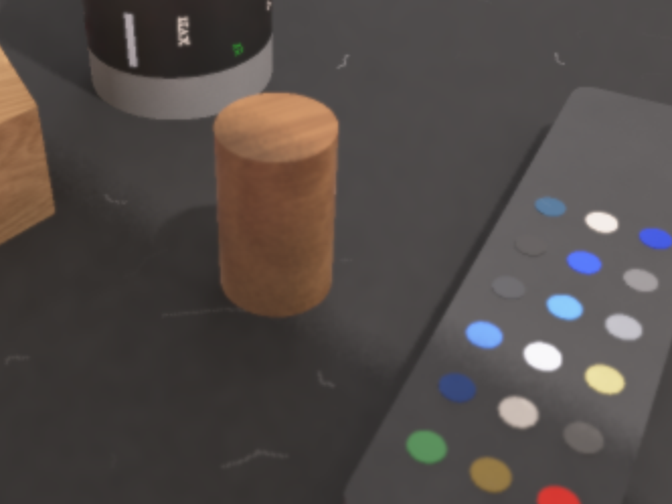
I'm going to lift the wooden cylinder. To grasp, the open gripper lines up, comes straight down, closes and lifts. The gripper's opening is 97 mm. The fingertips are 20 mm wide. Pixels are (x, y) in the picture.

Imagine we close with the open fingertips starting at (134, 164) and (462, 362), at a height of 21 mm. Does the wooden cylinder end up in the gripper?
Yes.
